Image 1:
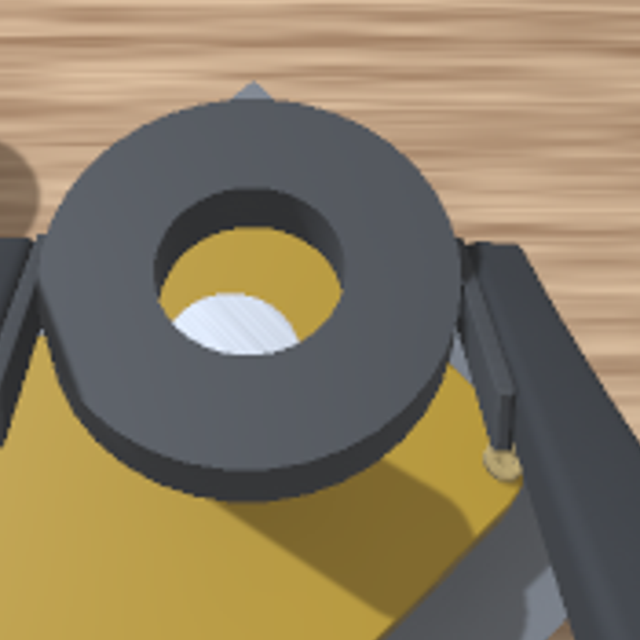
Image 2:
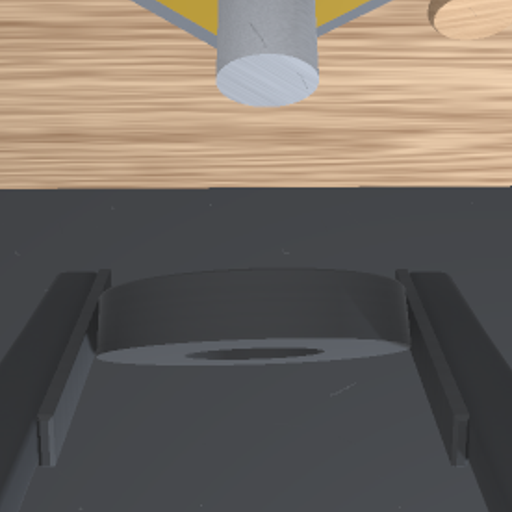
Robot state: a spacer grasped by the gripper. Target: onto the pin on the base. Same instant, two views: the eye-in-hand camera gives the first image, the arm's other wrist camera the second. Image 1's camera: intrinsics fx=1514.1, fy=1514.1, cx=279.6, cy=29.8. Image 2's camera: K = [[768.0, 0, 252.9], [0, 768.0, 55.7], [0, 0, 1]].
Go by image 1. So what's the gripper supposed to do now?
Swing the spacer's tail end 8° toward the camera, pivoting on its leading end. Shift the spacer 2.7 mm left and 9.4 mm away from the camera. Then guide it straight on.
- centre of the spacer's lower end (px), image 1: [251, 306]
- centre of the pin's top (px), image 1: [230, 360]
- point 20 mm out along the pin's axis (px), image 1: [229, 308]
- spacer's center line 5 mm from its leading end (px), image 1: [250, 284]
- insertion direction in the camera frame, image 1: [-0.02, 0.53, 0.85]
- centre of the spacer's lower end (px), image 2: [252, 294]
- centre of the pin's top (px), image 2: [267, 81]
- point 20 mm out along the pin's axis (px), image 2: [268, 175]
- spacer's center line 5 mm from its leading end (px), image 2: [253, 328]
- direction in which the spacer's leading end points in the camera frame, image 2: [-0.03, -0.90, 0.43]
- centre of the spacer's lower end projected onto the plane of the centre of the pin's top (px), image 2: [252, 56]
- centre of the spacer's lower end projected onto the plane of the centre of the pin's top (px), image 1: [249, 424]
